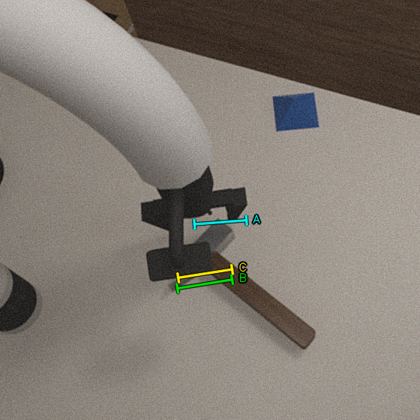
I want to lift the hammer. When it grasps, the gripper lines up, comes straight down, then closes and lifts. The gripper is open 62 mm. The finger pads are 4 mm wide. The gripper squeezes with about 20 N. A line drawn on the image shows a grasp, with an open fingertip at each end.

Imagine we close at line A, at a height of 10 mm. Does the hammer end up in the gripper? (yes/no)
no
